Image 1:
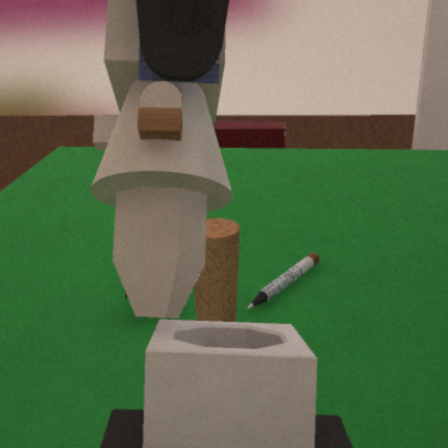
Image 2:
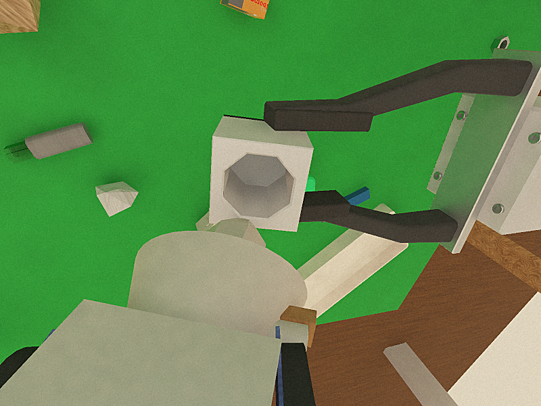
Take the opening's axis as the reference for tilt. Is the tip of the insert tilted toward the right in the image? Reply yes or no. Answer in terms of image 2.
yes

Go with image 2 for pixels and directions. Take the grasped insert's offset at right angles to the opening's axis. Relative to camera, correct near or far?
Near

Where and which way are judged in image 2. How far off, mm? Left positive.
3.9 mm

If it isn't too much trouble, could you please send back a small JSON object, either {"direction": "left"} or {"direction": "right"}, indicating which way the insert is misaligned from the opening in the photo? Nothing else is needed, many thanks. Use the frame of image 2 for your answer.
{"direction": "left"}

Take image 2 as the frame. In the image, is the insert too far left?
Yes
